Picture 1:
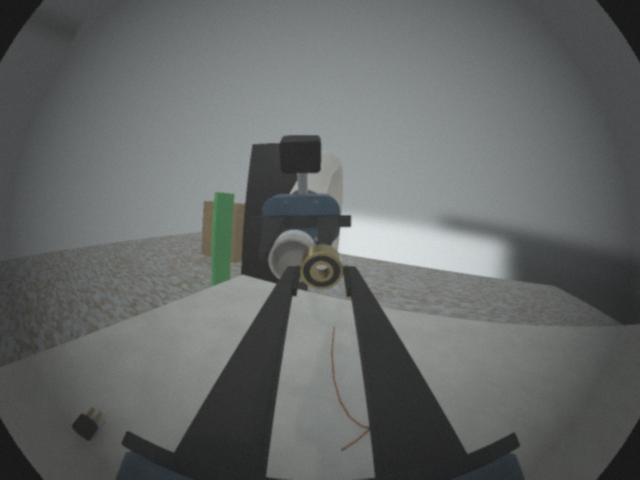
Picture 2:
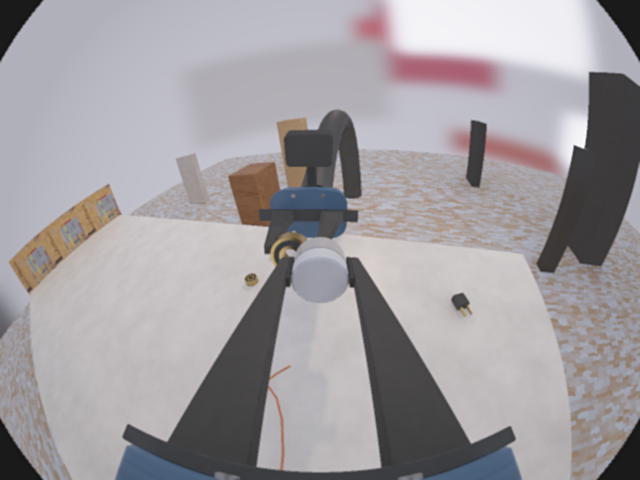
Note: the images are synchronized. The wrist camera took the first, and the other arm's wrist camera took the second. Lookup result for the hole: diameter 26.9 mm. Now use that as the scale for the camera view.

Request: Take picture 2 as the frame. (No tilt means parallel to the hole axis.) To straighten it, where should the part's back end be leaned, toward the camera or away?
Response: It should be leaned toward the camera.

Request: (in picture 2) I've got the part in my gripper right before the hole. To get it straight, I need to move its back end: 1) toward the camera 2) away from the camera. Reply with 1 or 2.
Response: 1
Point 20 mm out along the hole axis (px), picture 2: [320, 244]
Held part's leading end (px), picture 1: [321, 262]
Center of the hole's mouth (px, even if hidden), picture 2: [320, 259]
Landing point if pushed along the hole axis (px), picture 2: [289, 259]
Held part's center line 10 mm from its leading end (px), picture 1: [321, 271]
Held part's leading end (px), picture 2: [290, 256]
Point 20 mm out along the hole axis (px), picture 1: [289, 274]

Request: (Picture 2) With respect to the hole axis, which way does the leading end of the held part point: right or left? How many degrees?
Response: Left, 3 degrees
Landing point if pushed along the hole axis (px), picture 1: [321, 260]
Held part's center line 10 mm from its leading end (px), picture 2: [292, 250]
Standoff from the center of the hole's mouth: 0.32 cm
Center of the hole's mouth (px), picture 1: [292, 261]

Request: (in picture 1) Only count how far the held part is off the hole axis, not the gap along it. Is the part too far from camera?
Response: No

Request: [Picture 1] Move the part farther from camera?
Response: Yes

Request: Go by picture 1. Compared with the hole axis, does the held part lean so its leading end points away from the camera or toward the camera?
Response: Toward

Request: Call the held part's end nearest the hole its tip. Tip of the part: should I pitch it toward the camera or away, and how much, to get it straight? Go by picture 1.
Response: Away, 8°
